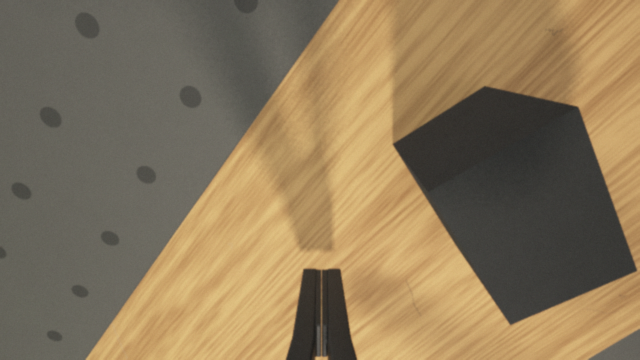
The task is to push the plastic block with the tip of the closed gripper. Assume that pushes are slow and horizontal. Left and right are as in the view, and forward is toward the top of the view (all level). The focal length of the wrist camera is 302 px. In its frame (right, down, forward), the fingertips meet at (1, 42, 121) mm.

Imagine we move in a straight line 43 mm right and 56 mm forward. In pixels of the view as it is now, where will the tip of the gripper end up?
(454, 153)

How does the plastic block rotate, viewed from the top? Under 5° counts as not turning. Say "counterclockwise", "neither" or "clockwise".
clockwise
